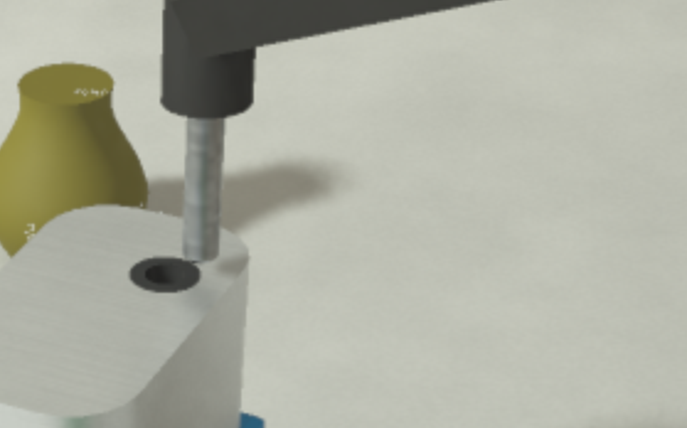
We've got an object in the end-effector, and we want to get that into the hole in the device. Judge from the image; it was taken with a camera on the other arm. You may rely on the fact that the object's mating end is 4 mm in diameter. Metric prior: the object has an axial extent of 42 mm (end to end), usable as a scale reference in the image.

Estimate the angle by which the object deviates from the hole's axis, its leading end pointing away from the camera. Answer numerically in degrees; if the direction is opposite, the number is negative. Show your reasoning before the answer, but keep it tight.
If it were straight, the object would be seen about 60° from end-on
It's seen about 64° from end-on
Its back end leans 64 - 60 = 4° away from the camera, so its leading end points toward the camera
Final answer: -4

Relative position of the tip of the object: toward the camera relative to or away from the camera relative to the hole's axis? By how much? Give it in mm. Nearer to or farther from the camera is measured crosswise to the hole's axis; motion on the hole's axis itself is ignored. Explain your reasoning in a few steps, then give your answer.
Leading end at (200, 258), hole at (164, 274)
Gap along the axis ≈ 2.2 mm
Pushed straight in, it lands at (199, 276)
Its miss has a component of 0.7 px toward the camera
Scale that way ≈ 4.63 px/mm
Offset = 0.7 / 4.63 = 0.2 mm
Final answer: toward, 0.2 mm
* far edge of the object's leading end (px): (200, 252)
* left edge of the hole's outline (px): (144, 274)
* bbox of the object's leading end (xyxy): [187, 252, 213, 263]
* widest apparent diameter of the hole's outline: 40 px
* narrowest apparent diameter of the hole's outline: 20 px
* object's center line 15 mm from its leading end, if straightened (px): (205, 132)
